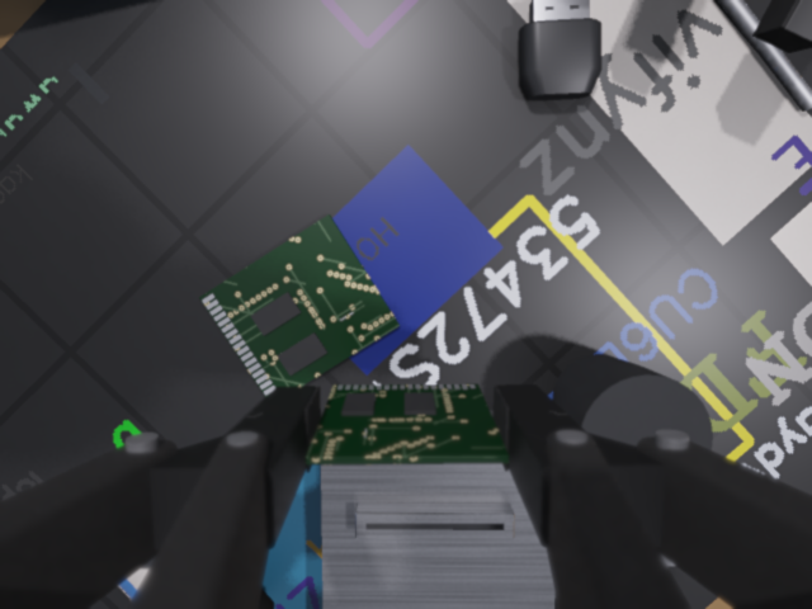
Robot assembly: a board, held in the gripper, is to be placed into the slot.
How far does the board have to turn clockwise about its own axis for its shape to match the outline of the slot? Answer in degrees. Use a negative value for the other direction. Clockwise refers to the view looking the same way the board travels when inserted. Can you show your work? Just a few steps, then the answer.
Across its leading end, its midline runs from (333,387) to (478,386)
Matched to the slot, that would run from (333,387) to (478,387)
So it's rolled about 1° anticlockwise
Answer: 1
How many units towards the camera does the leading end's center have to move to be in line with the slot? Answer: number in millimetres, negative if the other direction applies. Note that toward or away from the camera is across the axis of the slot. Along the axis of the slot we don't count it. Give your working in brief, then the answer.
Leading end at (405,387), slot at (434,526)
Gap along the axis ≈ 3.8 mm
Pushed straight in, it lands at (405,383)
Its miss has a component of 144.6 px nearer to the camera
Scale that way ≈ 3.54 px/mm
Offset = 144.6 / 3.54 = 40.8 mm
Answer: -40.8
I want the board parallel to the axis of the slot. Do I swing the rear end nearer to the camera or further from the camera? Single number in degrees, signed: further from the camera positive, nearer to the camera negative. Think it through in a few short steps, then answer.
Leading end at (405,387)
30 mm back along its center line: (406,430)
If it were straight, that would be at (406,424)
The difference has a component of 6.4 px further from the camera
At about 4.59 px/mm, that's 6.4 / 4.59 = 1.4 mm
Its rear end leans asin(1.4 / 30) = 3° that way, so its leading end points nearer to the camera
Answer: -3
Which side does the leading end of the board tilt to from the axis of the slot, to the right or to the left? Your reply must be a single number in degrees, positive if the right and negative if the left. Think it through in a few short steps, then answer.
Leading end at (405,387)
30 mm back along its center line: (406,430)
If it were straight, that would be at (406,424)
The difference has a component of 0.5 px to the right
At about 4.74 px/mm, that's 0.5 / 4.74 = 0.1 mm
Its rear end leans asin(0.1 / 30) = 0° that way
Answer: 0
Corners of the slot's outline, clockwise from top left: (365,523), (504,523), (504,530), (365,529)
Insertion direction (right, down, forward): [0.00, -0.12, 0.99]
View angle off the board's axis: 17 deg
